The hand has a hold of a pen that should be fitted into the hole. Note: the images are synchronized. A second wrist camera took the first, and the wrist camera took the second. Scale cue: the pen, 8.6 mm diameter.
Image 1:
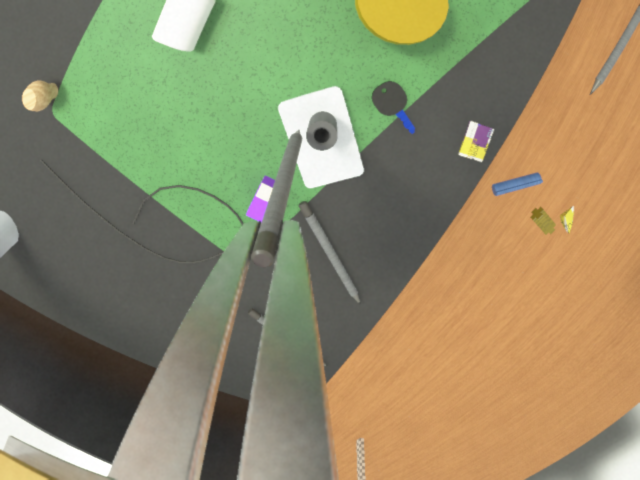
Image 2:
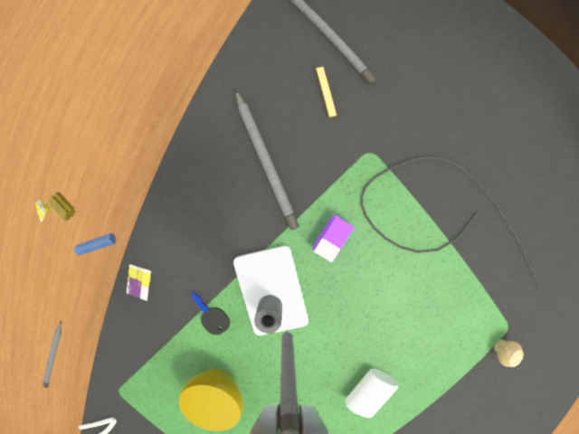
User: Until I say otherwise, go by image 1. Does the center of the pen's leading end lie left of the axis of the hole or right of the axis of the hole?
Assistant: left

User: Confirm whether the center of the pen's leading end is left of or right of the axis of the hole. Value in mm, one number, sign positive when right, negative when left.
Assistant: -16.6

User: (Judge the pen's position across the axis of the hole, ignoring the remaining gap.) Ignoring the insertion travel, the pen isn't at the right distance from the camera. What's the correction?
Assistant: Move it farther from the camera.

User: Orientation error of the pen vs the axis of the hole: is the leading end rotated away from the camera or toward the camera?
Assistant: toward
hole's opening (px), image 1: (321, 136)
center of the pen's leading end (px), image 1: (298, 129)
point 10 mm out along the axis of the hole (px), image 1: (321, 139)
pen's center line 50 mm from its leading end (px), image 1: (289, 159)
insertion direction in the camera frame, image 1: [0.03, -0.54, 0.84]
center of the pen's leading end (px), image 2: (287, 329)
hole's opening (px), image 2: (267, 321)
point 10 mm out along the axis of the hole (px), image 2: (266, 326)
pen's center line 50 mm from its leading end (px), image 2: (287, 354)
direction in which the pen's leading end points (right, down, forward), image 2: [-0.02, 0.01, 1.00]
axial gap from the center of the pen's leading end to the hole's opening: 1.6 mm
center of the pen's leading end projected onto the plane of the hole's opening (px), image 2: (287, 328)
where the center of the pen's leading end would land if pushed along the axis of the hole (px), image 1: (299, 129)
